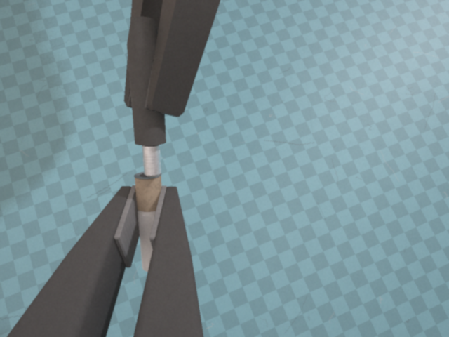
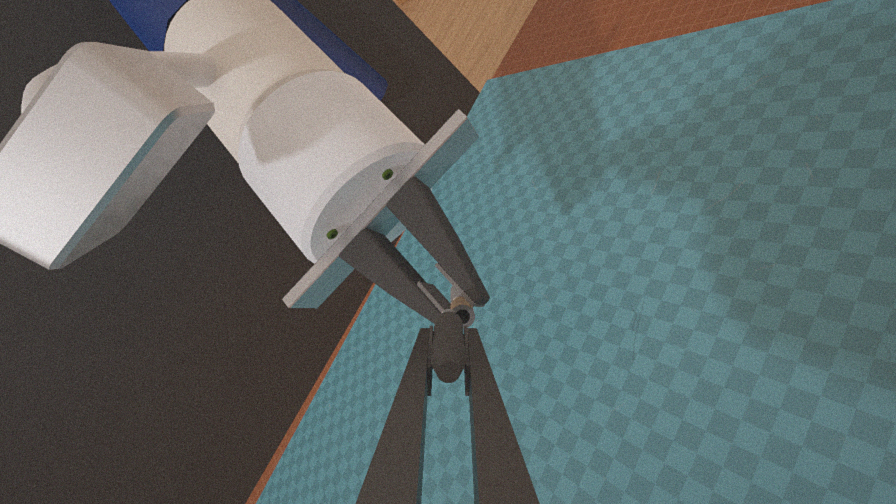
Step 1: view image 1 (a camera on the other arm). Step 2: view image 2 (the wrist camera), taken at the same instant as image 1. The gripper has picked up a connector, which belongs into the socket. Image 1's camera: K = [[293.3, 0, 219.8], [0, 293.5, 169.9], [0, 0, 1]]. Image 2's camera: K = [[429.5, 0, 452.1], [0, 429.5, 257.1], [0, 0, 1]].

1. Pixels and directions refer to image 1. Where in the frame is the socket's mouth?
x=147, y=175

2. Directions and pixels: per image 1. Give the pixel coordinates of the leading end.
x=152, y=175

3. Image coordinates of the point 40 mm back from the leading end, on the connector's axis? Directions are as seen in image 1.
x=144, y=45

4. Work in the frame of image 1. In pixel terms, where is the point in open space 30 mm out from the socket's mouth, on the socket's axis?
x=141, y=85

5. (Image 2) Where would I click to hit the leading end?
x=448, y=315

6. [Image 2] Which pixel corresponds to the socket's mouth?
x=462, y=316

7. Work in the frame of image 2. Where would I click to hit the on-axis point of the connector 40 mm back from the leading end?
x=448, y=360

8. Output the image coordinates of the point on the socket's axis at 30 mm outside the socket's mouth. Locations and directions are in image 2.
x=465, y=348

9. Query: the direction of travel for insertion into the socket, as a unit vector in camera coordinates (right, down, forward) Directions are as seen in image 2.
[-0.01, -0.19, 0.98]

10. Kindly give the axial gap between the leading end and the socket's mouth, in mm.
1.3 mm

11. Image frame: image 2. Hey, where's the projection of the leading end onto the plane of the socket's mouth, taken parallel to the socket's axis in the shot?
x=448, y=314

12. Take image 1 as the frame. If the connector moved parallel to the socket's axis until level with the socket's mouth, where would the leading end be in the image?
x=153, y=178

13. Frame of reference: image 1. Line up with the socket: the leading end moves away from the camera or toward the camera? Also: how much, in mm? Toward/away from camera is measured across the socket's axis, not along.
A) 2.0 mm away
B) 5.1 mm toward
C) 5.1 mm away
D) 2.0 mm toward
C

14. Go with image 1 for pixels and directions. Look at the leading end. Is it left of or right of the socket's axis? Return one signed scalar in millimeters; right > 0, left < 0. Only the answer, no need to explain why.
+1.6
